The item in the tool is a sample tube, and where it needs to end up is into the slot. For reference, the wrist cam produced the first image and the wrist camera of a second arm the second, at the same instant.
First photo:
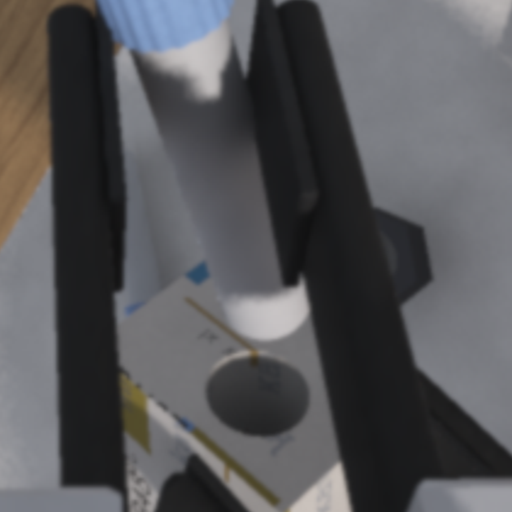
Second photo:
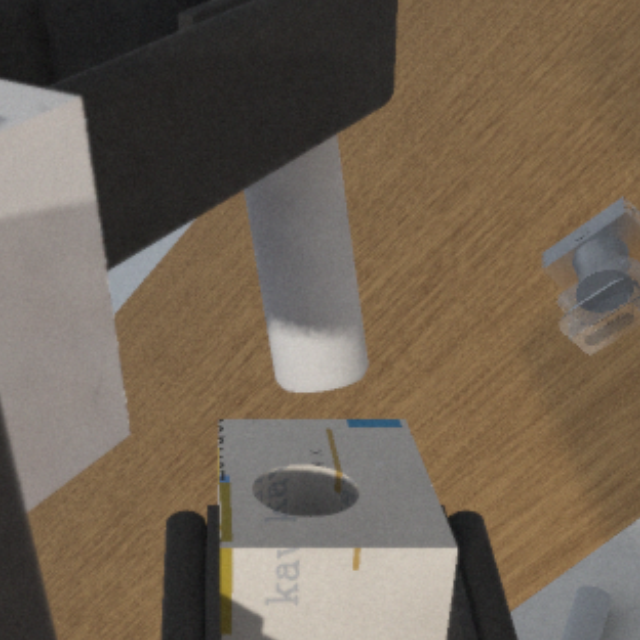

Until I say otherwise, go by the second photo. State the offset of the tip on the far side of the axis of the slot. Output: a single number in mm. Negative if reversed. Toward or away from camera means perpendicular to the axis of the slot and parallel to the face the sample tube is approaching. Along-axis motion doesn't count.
-0.5
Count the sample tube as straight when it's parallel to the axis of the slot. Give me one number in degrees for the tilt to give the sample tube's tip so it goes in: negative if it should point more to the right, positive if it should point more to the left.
+11.2°
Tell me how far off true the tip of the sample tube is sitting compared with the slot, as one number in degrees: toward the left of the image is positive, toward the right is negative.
-11.2°
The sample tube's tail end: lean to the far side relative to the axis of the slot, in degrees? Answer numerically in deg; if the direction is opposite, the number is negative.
+6.6
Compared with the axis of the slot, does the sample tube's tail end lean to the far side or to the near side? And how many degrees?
Far side, 6.6°
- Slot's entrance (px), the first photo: (257,392)
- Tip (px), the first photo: (268,307)
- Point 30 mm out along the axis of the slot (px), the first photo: (257,231)
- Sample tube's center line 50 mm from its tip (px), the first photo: (168,6)
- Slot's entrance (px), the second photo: (305,489)
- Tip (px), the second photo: (322,379)
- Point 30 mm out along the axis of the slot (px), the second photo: (316,269)
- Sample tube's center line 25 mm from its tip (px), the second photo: (291,175)
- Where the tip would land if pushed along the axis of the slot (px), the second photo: (316,492)
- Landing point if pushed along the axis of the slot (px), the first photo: (267,389)
